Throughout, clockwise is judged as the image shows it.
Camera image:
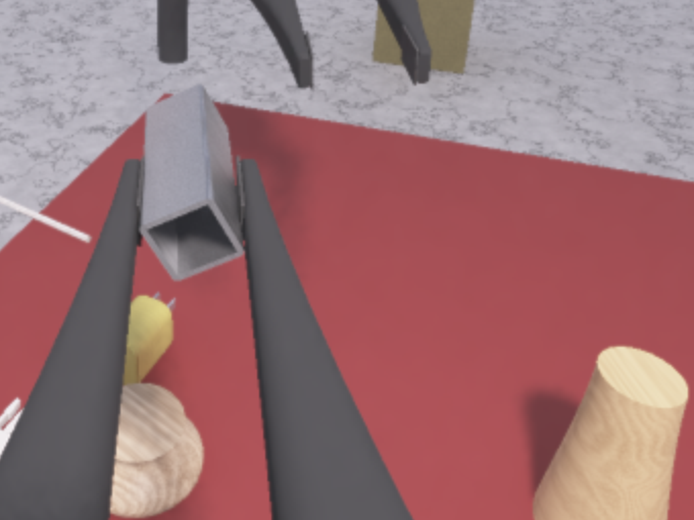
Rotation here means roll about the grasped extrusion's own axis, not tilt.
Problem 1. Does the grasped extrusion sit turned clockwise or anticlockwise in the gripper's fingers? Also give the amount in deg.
Anticlockwise, 27°
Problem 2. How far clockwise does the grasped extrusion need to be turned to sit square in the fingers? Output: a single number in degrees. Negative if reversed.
27
